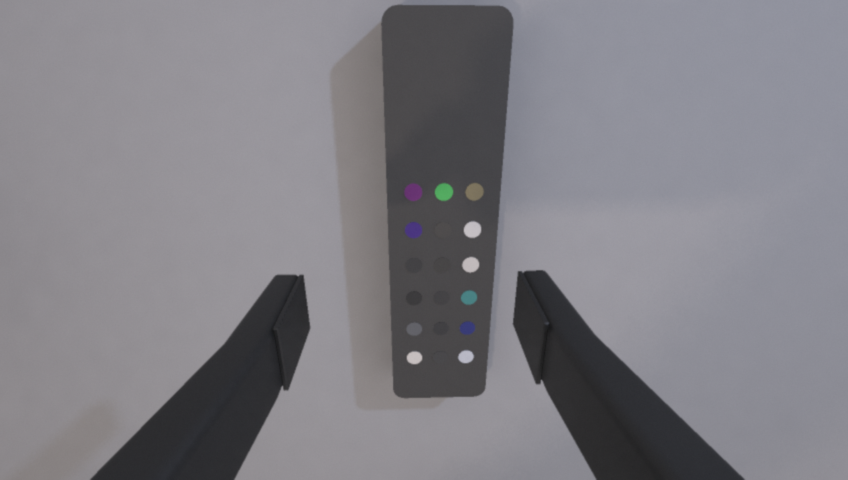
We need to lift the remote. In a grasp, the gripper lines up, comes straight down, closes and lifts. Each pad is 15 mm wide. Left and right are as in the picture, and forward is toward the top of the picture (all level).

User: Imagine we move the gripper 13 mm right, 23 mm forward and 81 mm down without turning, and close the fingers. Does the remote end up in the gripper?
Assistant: Yes.

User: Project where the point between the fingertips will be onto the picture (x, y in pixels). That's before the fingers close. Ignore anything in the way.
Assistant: (442, 143)

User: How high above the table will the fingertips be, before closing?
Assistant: 7 mm

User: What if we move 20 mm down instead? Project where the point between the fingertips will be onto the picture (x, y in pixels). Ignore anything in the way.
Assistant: (411, 263)

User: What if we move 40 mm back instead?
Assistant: (413, 422)

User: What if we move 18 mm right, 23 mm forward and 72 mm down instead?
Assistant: (458, 147)

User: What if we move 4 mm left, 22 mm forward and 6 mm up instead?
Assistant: (390, 224)

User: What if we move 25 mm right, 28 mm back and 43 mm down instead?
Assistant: (479, 303)

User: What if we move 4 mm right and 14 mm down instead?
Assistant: (427, 273)

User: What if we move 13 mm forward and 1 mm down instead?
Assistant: (411, 251)
